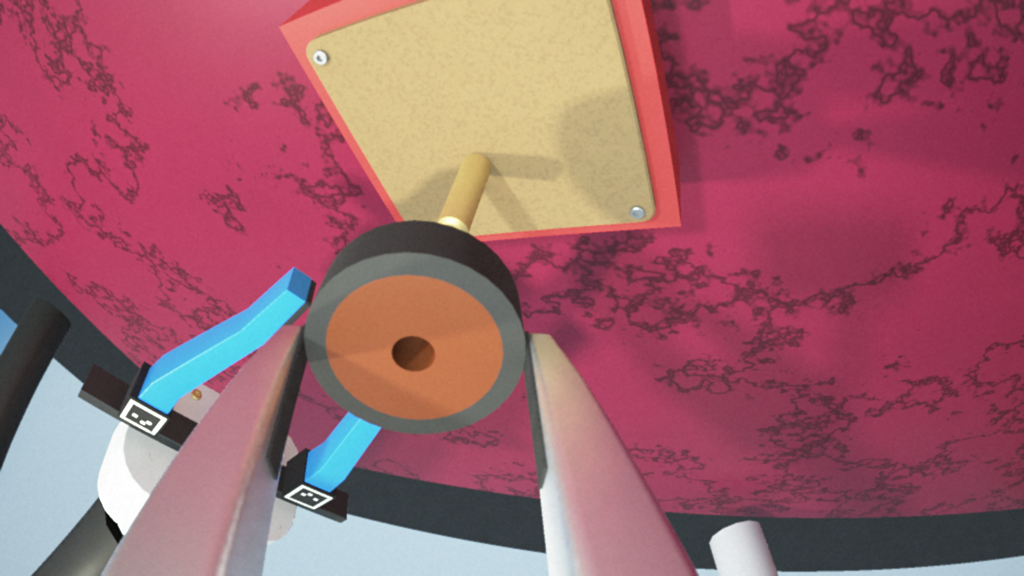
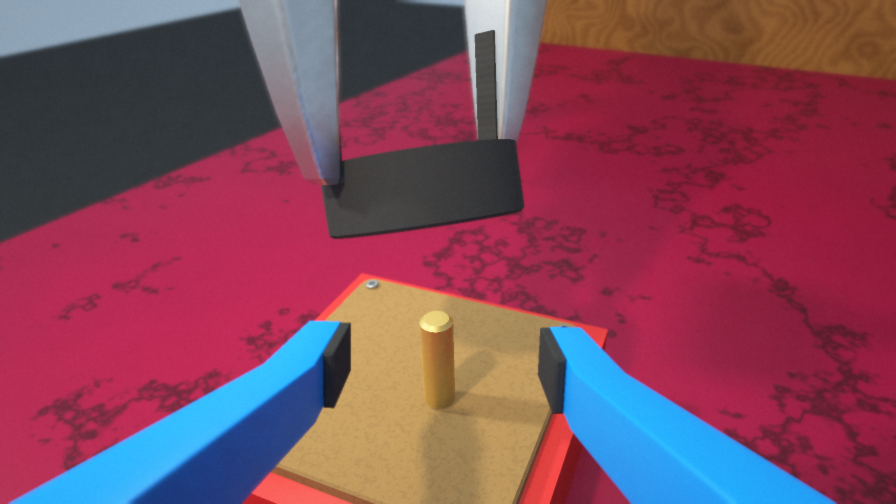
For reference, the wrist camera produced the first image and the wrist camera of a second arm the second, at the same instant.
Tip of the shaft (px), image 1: (451, 232)
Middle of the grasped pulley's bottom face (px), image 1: (419, 312)
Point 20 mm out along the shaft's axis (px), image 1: (429, 290)
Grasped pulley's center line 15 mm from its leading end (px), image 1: (413, 350)
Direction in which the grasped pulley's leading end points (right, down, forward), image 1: [-0.07, -0.51, 0.86]
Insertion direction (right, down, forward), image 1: [0.19, -0.78, 0.59]
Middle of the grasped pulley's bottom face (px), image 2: (427, 224)
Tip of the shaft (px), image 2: (436, 318)
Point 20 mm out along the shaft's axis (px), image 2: (433, 253)
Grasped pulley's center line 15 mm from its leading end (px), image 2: (418, 162)
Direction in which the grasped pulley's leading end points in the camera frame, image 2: [0.14, 0.99, 0.09]
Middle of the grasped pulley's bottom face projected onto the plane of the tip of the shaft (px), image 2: (432, 316)
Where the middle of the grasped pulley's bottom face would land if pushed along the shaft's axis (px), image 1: (451, 228)
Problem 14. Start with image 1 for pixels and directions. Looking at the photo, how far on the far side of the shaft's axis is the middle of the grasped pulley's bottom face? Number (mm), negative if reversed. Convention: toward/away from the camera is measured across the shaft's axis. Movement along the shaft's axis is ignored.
-1.4
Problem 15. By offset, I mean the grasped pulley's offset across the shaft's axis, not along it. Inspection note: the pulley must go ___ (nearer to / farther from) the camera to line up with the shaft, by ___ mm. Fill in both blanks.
Farther from, 1.4 mm
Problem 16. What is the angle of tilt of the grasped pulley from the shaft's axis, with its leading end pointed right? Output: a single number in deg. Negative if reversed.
-6.1
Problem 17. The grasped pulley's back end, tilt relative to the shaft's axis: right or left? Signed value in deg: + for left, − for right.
-6.1
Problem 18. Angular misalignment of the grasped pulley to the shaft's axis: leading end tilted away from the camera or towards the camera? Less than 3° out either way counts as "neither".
Away
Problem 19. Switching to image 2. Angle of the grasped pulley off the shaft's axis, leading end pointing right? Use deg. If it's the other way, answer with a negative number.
5.7
